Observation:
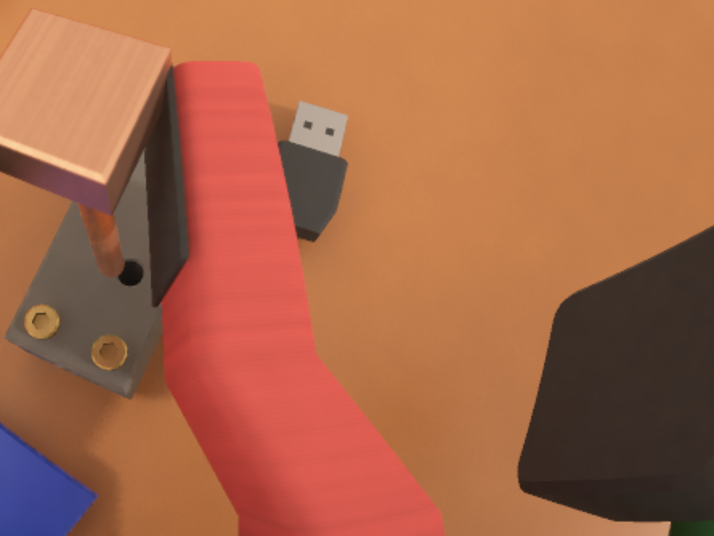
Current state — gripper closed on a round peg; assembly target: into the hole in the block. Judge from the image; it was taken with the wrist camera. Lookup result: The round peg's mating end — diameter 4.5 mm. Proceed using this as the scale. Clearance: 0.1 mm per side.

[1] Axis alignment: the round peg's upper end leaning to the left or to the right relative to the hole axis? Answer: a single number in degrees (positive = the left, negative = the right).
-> 0
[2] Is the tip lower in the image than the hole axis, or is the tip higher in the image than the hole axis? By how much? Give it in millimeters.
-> 0 mm
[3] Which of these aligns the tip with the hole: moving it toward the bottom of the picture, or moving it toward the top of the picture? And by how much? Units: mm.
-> 0 mm
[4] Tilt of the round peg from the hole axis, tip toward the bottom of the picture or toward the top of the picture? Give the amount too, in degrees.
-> Down, 4 degrees
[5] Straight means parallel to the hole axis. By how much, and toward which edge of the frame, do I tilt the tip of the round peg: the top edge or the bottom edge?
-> 4° toward the top edge
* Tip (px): (111, 265)
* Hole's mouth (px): (130, 272)
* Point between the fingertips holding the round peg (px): (69, 112)
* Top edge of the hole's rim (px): (129, 260)
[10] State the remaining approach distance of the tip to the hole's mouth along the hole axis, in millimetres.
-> Unclear when looking along the axis: probably 0 to 9 mm. A side view would help.
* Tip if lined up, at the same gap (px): (128, 264)
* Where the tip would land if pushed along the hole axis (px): (113, 273)
